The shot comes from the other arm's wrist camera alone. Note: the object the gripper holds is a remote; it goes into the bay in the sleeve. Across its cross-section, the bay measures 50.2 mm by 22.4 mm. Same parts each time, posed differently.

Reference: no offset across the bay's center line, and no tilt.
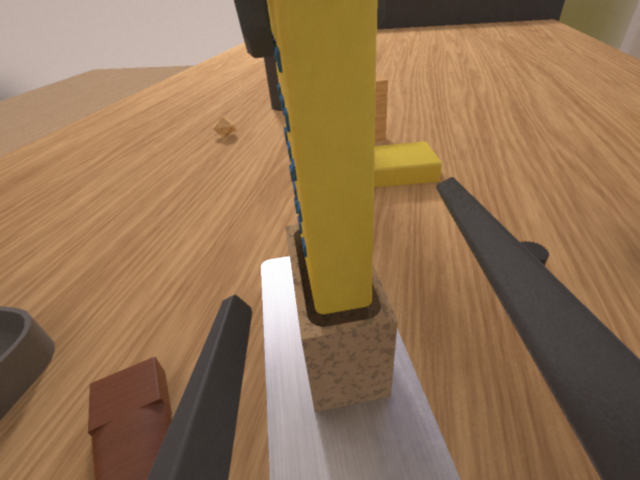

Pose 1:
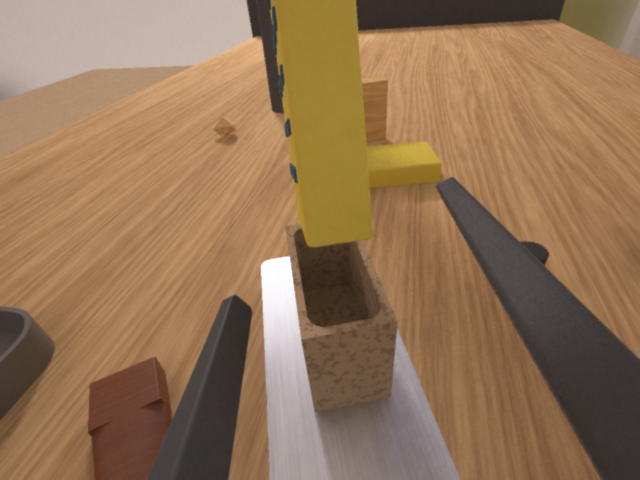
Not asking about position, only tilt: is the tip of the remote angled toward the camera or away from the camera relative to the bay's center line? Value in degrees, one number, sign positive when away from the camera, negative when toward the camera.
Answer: -22

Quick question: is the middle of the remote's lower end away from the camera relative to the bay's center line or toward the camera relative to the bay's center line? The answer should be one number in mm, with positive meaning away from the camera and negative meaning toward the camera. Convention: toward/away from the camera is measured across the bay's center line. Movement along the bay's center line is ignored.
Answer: -1.6

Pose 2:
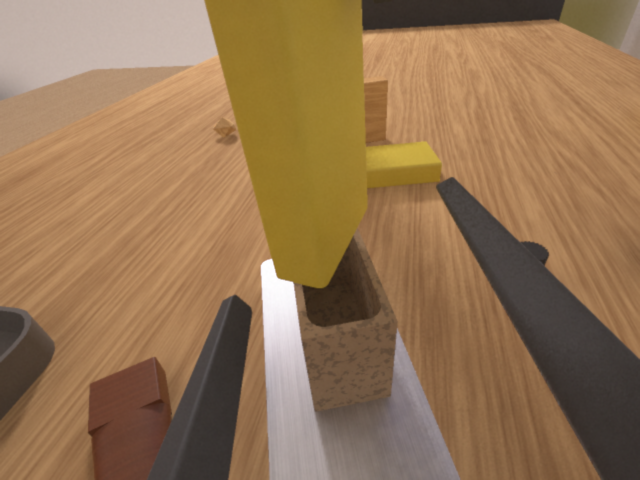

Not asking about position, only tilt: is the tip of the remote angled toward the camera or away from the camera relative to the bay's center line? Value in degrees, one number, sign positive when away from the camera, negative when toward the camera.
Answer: 0

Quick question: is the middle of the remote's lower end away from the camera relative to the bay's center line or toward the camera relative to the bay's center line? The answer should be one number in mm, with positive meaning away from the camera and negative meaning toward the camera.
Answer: 3.7

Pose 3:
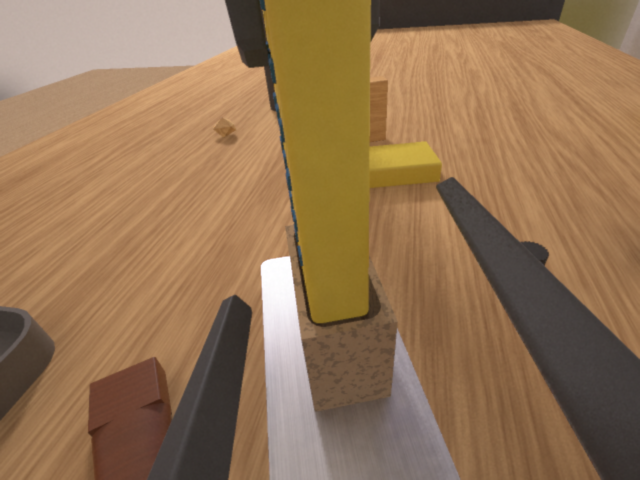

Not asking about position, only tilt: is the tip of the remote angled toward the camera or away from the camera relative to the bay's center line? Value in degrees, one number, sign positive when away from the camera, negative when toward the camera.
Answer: 0

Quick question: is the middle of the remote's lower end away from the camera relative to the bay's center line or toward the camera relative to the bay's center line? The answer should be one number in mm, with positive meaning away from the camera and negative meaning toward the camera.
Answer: -2.0

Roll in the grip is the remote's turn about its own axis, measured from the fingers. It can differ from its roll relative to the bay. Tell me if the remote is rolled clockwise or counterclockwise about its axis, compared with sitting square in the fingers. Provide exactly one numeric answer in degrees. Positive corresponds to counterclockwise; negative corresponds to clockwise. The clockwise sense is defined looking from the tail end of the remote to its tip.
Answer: 0

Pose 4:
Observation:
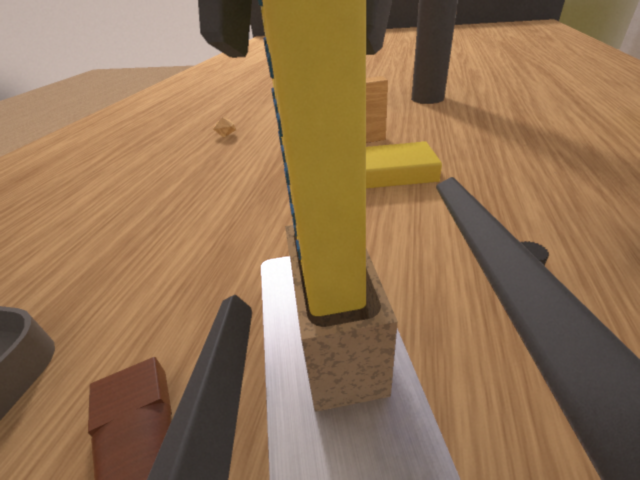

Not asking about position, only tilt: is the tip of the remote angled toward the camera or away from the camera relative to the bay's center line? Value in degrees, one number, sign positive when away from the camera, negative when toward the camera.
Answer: 0

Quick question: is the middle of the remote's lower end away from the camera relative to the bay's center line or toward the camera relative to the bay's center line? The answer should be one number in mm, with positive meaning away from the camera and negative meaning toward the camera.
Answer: 0.1

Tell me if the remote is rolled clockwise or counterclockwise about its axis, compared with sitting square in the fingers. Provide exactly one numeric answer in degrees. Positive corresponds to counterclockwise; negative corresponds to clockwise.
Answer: 28
